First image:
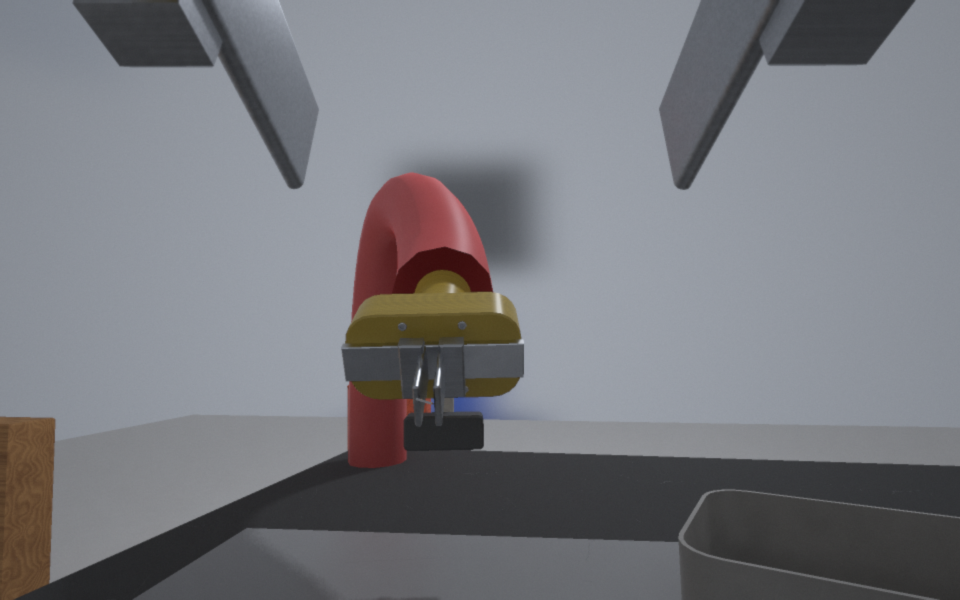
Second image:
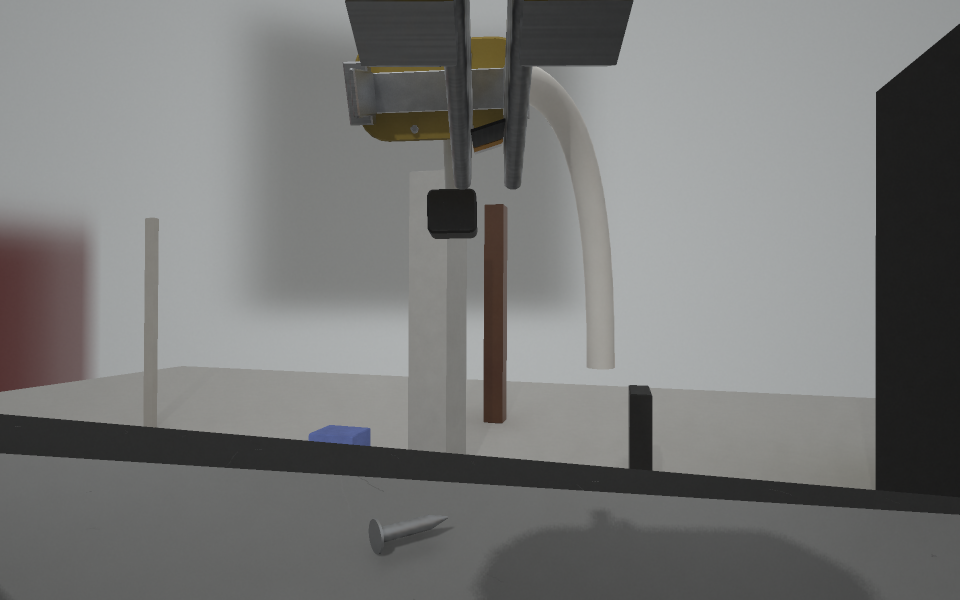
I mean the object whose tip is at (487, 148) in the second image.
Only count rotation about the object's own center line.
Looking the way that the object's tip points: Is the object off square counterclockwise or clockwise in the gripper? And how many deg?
18° counterclockwise
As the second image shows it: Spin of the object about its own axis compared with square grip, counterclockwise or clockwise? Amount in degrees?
18° counterclockwise
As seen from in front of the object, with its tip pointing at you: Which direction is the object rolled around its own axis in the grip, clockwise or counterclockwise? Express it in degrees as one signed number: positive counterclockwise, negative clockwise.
-18
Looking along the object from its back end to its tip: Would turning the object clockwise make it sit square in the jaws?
yes
